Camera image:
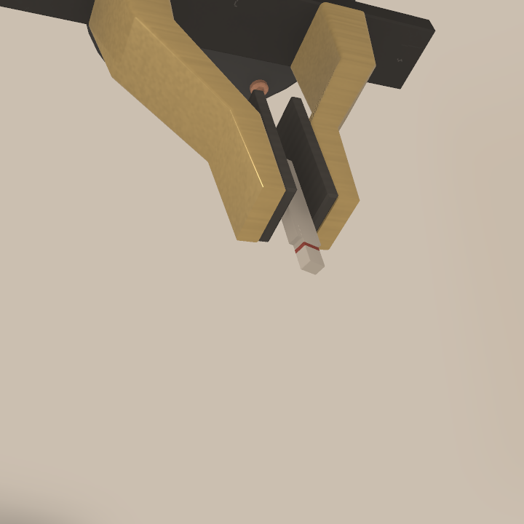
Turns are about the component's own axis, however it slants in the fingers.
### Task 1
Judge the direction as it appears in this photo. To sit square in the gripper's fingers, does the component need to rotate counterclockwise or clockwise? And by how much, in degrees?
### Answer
18° counterclockwise
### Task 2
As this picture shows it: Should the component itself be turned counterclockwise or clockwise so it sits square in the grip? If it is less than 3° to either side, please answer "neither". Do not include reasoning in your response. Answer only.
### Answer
counterclockwise
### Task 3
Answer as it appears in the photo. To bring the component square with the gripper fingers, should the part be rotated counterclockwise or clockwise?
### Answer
counterclockwise
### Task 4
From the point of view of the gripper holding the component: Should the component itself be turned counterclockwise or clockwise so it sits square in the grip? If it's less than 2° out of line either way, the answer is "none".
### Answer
clockwise
